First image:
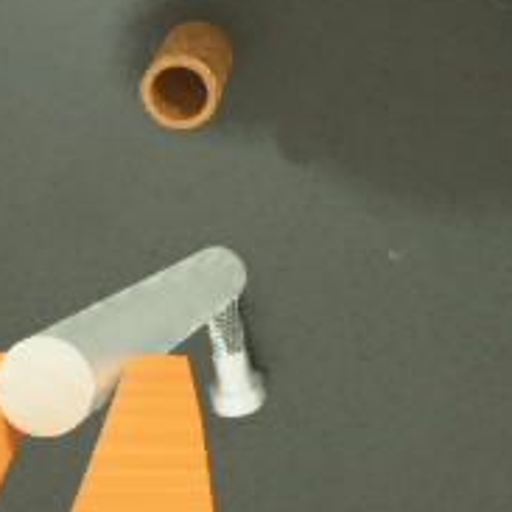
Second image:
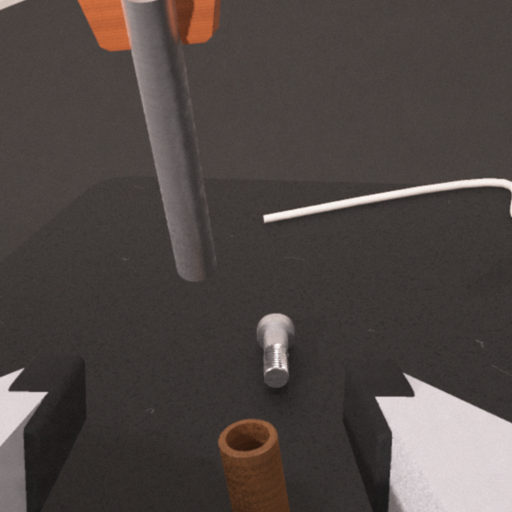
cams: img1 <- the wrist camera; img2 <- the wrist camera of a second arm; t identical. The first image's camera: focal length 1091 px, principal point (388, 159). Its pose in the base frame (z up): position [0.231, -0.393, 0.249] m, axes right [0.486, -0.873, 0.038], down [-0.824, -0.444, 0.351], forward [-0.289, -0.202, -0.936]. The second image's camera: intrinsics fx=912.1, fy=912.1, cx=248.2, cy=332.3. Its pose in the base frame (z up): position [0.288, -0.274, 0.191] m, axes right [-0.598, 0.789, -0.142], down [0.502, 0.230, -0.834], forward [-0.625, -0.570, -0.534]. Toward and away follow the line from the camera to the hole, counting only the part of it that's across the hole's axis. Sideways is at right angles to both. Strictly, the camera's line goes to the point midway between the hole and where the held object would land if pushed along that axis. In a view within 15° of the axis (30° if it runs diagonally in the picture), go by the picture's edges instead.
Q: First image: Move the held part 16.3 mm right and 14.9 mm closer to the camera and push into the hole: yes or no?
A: No. That move goes the wrong way. Tilt the held part's back end 12.0 degrees right and 15.4 degrees farther from the camera, pivoting on its leading end. Move the held part 16.3 mm left and 14.9 mm closer to the camera. Then slide it straight in.
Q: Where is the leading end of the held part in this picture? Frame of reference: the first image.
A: (216, 276)
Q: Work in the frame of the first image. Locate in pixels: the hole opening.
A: (179, 93)
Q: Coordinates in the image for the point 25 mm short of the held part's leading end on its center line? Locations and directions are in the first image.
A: (176, 301)
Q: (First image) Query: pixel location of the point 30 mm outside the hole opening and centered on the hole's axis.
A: (152, 148)
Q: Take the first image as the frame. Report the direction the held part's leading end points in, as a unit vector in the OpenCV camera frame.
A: [0.06, -0.04, 1.00]
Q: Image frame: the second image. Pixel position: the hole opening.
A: (247, 436)
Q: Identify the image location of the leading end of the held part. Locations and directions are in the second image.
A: (196, 266)
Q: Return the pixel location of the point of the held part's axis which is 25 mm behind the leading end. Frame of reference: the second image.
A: (182, 189)
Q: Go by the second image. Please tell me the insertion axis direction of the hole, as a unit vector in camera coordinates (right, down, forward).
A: [0.14, 0.83, 0.53]
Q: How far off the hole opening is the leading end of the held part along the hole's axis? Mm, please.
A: 36.8 mm
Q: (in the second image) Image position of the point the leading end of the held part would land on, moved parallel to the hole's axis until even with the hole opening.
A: (221, 388)
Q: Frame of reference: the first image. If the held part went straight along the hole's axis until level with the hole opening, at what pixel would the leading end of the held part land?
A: (237, 190)
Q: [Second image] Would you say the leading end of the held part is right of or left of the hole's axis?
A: left
